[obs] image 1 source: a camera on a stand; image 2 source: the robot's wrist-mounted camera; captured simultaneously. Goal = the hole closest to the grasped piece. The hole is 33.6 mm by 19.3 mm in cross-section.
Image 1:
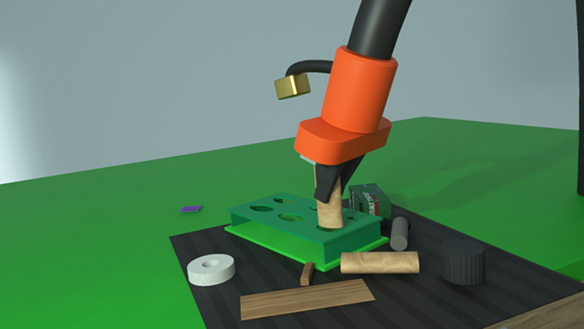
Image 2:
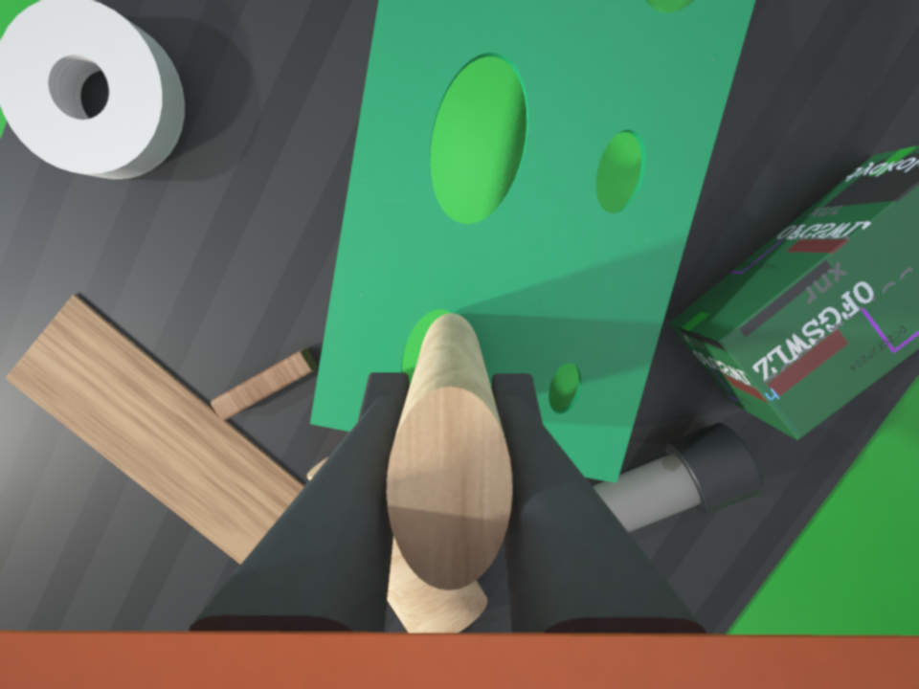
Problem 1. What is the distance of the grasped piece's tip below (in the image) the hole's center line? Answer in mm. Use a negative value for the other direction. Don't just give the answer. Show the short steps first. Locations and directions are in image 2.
Tip at [450, 367], hole at [433, 362]
Gap along the axis ≈ 2.5 mm
Pushed straight in, it lands at [450, 365]
Its miss has a component of 3.1 px down in the image
Scale that way ≈ 3.14 px/mm
Offset = 3.1 / 3.14 = 1.0 mm
Answer: 1.0
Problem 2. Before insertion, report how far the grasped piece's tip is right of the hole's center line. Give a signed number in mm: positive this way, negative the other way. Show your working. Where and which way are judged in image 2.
Tip at [450, 367], hole at [433, 362]
Gap along the axis ≈ 2.5 mm
Pushed straight in, it lands at [450, 365]
Its miss has a component of 17.4 px right
Scale that way ≈ 3.23 px/mm
Offset = 17.4 / 3.23 = 5.4 mm
Answer: 5.4
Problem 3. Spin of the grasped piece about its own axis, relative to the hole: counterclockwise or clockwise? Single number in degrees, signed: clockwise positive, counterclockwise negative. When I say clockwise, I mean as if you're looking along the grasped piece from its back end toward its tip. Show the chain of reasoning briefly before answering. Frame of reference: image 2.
Across its tip, its midline runs from [420, 367] to [481, 367]
Matched to the hole, that would run from [420, 361] to [480, 373]
So it's rolled about 11° counterclockwise
Answer: -11
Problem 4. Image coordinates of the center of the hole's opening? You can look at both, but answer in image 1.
[327, 228]
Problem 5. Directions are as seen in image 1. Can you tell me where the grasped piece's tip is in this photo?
[330, 224]
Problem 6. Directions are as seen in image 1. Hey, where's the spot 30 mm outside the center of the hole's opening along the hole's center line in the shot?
[325, 203]
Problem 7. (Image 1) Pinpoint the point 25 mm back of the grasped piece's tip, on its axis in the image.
[329, 204]
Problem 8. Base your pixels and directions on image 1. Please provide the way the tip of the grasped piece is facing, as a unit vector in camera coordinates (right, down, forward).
[0.09, 0.97, 0.21]
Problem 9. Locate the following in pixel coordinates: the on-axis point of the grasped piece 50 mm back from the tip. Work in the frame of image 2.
[450, 425]
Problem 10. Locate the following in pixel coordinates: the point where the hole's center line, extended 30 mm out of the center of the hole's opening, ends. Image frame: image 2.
[429, 390]
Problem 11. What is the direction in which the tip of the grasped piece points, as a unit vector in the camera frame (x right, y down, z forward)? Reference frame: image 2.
[0.00, -0.19, 0.98]
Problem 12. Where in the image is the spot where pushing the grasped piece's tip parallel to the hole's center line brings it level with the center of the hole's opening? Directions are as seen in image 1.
[330, 226]
